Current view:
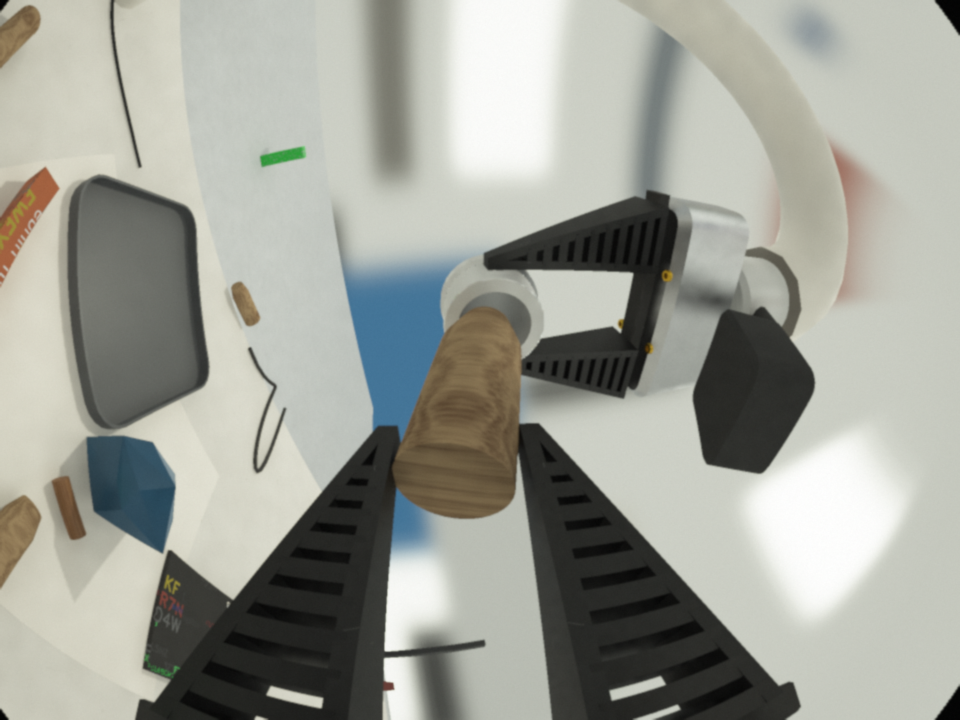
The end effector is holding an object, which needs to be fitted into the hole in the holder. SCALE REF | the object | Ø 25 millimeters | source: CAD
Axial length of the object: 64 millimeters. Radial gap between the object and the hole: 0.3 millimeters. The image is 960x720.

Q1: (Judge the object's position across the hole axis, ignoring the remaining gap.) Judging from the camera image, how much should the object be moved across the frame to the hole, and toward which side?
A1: 3 mm toward the right
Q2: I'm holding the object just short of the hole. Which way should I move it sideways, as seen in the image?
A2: Right.
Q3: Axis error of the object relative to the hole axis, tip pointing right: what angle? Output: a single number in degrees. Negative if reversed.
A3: 10.2
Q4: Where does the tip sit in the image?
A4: (485, 329)
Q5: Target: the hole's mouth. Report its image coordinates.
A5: (494, 326)
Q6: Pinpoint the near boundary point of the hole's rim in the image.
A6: (488, 292)
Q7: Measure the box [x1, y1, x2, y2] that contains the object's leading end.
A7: [459, 306, 511, 351]
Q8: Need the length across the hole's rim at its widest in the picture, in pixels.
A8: 74
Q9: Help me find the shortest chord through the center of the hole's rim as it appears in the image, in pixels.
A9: 65
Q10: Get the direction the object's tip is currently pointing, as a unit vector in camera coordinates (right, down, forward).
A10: [0.13, -0.55, 0.83]
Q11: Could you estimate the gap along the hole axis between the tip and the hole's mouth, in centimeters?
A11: 0.2
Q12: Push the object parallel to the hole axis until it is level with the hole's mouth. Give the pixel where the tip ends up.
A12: (484, 326)
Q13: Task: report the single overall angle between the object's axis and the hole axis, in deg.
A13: 10.4
